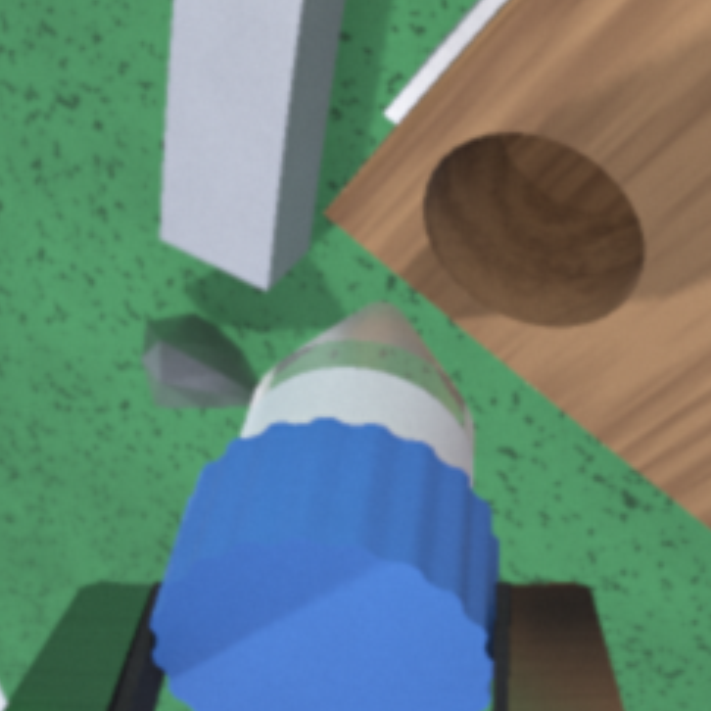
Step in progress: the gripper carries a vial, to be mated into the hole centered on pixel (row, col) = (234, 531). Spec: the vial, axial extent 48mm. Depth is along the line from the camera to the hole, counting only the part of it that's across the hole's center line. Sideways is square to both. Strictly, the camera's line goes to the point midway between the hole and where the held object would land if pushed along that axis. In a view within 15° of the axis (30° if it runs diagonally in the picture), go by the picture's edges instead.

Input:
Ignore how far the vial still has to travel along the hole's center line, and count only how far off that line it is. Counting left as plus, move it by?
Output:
-7.9 mm
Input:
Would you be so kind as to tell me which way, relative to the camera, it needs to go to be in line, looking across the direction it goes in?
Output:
Toward the camera
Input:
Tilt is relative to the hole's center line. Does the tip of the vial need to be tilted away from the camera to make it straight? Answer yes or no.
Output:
no
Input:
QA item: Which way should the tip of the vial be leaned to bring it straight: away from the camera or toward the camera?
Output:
The tip should be leaned 15° toward the camera.
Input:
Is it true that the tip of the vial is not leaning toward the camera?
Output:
Yes
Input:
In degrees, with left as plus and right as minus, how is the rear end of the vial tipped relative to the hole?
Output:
-13°
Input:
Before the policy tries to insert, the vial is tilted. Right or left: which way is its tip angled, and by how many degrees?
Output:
Left, 13 degrees
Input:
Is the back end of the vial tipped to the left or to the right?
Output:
right
